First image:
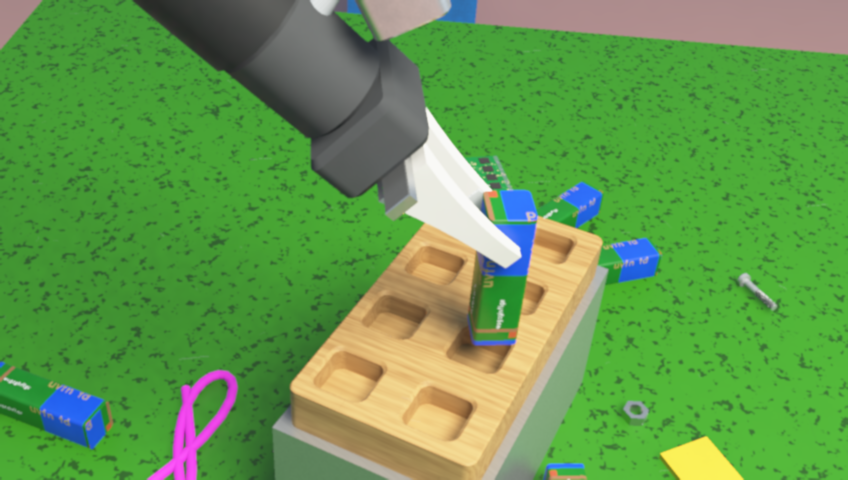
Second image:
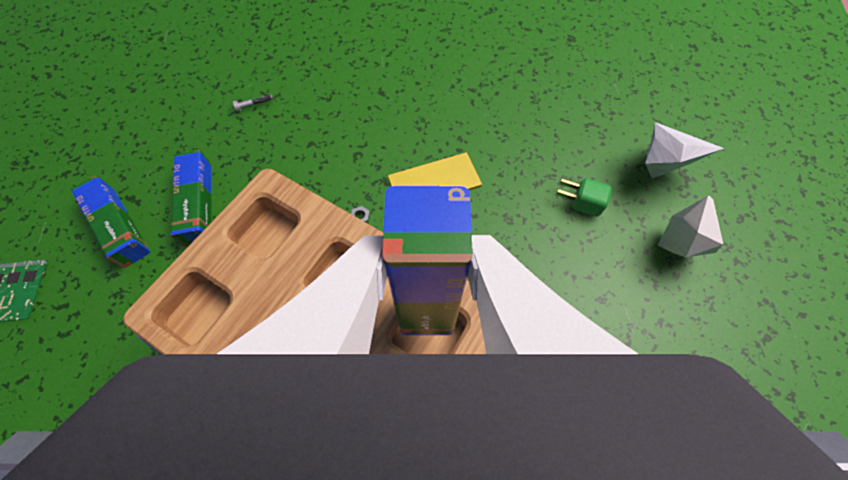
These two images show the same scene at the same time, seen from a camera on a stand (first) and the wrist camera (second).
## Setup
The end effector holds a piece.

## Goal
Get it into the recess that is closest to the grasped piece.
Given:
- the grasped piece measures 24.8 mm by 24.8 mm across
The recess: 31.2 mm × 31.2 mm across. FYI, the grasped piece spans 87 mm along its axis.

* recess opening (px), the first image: (479, 346)
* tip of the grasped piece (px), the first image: (491, 329)
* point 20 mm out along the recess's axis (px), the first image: (482, 321)
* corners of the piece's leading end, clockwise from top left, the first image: (466, 314), (509, 313), (516, 344), (472, 345)
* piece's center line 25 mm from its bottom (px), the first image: (496, 296)
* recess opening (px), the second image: (428, 327)
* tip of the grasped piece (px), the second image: (427, 308)
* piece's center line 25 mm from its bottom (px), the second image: (427, 291)
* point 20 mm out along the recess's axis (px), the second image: (428, 316)
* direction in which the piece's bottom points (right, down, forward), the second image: [0.00, 0.45, 0.90]
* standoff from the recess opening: 13.0 mm
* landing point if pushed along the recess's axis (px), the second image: (427, 316)
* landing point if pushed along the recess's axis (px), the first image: (489, 345)
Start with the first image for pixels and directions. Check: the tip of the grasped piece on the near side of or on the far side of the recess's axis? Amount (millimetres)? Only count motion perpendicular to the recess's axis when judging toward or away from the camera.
2.0 mm to the far side
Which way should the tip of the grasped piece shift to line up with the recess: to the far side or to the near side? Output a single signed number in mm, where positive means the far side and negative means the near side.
-2.0
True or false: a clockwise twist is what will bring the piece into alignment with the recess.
True
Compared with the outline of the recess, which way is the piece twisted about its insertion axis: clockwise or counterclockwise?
It's twisted counterclockwise.
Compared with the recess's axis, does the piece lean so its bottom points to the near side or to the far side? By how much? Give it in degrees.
0°
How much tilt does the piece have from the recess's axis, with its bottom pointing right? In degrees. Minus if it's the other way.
0
